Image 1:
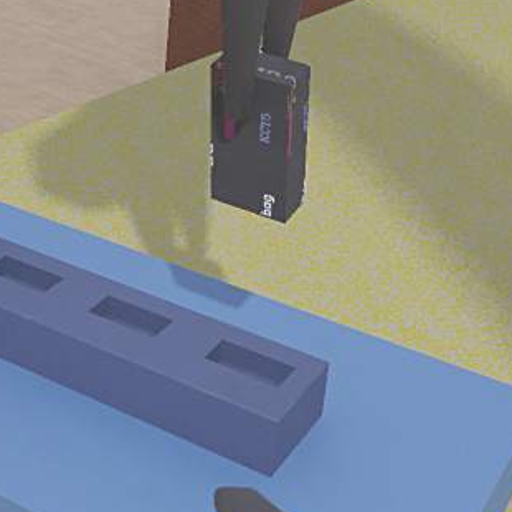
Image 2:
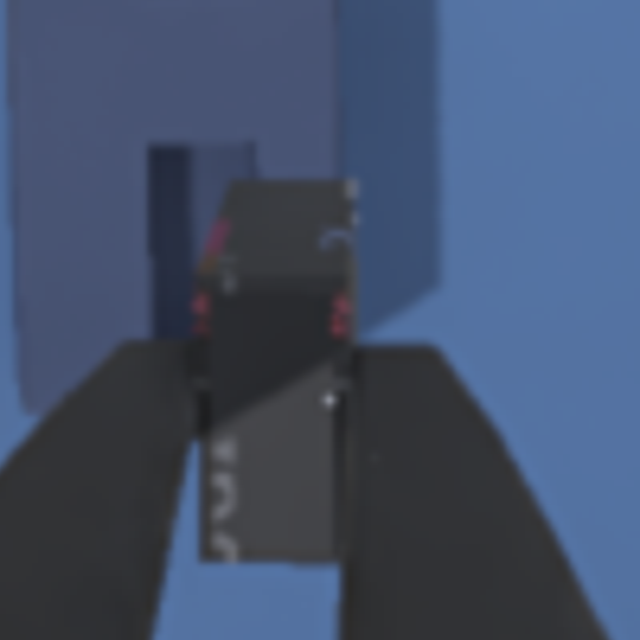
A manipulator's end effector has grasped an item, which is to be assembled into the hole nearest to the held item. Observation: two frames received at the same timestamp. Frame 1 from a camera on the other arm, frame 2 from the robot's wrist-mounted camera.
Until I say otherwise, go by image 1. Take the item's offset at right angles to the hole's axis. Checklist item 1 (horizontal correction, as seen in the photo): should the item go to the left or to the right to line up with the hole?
Right
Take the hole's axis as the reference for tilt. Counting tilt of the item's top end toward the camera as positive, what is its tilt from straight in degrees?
10°
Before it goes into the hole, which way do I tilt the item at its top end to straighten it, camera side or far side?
Far side
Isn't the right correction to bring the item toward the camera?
Yes
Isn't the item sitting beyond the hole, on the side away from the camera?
Yes
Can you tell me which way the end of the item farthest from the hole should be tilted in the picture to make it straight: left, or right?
Right
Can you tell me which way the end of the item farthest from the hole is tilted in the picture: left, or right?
Left
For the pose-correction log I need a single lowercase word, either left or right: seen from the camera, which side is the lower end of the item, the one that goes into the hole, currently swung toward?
right
